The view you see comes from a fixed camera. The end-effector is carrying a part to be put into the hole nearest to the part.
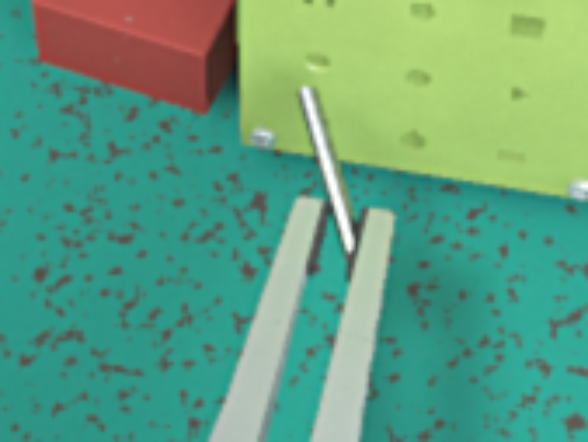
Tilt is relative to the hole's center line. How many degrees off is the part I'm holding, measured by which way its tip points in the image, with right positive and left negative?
-28.0°

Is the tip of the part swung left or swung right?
It's swung left.

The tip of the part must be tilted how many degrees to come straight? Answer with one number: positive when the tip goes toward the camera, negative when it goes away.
-14.1°
